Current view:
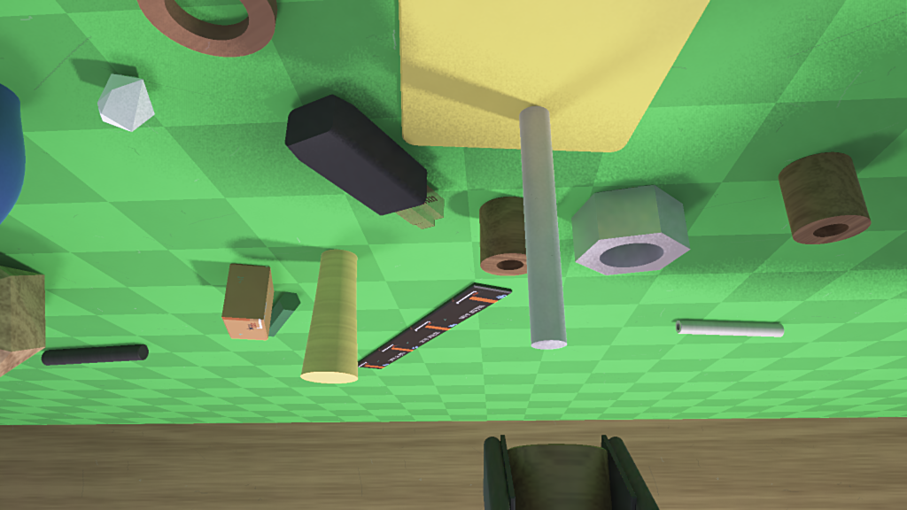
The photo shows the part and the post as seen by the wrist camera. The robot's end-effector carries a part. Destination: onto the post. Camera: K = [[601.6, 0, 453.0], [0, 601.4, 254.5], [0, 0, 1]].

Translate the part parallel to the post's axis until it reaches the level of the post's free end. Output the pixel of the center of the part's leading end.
[549, 342]

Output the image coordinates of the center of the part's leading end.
[556, 450]

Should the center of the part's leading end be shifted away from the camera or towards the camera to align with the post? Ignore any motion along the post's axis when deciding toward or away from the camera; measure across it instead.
away

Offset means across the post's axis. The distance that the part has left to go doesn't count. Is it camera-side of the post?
Yes.

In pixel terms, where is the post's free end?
[548, 344]

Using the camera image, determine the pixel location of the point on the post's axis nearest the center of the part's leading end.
[555, 451]

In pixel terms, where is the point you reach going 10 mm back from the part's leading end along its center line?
[558, 504]

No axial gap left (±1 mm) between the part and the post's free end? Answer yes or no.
no

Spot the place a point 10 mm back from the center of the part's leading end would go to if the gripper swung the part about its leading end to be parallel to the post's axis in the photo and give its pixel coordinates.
[559, 504]

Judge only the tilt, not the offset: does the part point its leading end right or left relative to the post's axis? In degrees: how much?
right, 0.8°

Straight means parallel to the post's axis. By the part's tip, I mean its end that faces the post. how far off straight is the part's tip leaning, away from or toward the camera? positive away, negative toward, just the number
+2.0°

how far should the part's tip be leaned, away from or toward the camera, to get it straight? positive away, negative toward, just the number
-2.0°

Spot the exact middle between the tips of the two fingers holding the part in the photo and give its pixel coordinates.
[551, 466]
